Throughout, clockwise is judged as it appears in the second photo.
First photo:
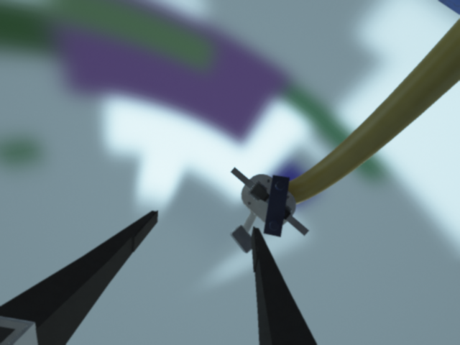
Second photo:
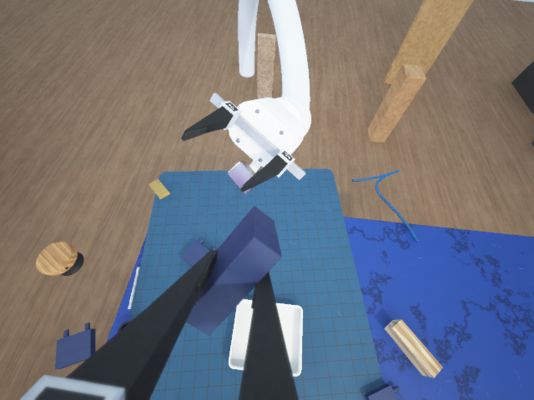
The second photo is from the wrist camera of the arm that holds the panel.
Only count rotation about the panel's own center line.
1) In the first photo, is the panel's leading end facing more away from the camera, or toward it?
toward

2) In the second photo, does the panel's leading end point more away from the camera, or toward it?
away

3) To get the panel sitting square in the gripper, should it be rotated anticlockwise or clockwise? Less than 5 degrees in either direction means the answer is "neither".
anticlockwise
